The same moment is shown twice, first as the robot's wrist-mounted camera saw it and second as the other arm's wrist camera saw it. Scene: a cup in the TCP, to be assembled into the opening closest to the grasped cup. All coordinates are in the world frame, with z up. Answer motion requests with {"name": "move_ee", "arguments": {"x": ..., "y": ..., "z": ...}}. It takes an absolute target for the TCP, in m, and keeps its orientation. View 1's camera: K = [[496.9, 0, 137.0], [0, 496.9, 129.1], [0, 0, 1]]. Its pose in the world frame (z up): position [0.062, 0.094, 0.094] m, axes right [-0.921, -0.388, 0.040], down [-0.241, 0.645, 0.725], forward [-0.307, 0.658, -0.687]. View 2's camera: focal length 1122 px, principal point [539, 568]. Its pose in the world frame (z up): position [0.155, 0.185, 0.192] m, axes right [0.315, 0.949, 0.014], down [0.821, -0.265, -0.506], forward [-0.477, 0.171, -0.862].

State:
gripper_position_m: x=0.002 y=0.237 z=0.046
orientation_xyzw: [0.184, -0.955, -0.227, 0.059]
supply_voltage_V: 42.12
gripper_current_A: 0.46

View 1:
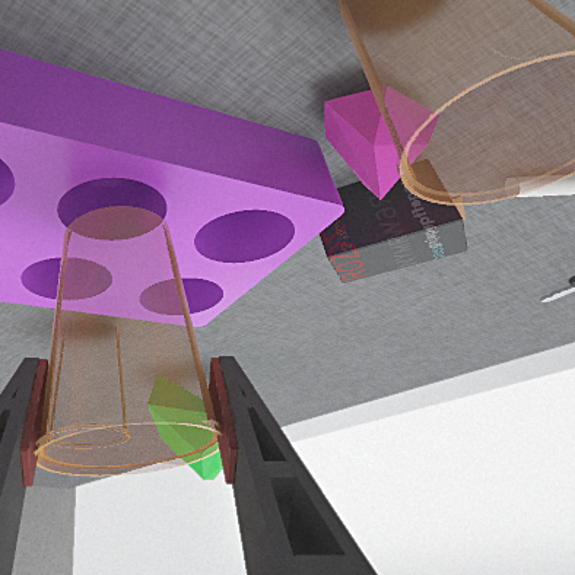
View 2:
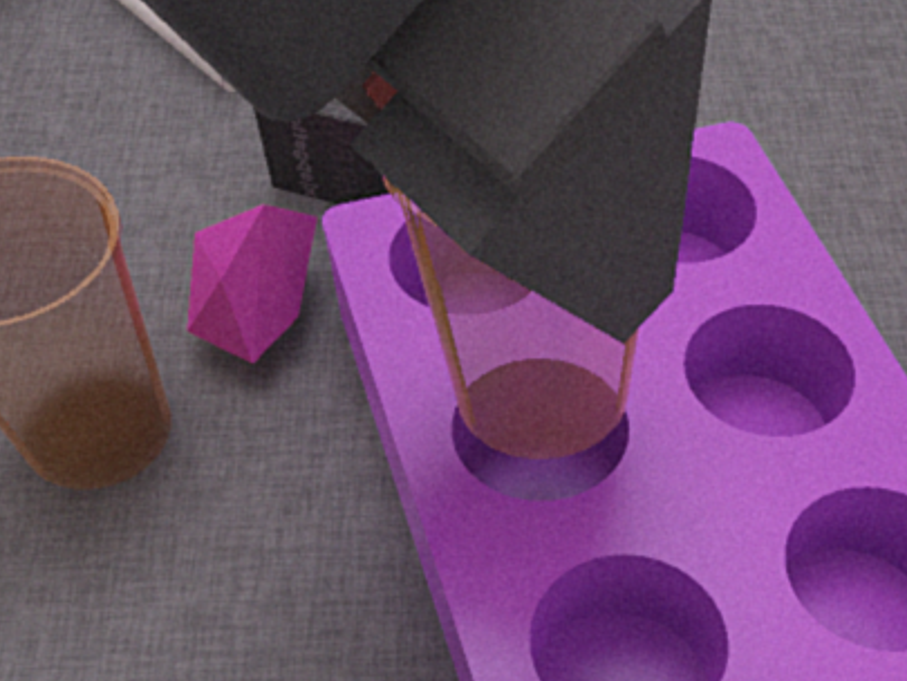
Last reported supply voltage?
42.12 V

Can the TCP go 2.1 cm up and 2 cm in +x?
{"name": "move_ee", "arguments": {"x": 0.022, "y": 0.237, "z": 0.067}}
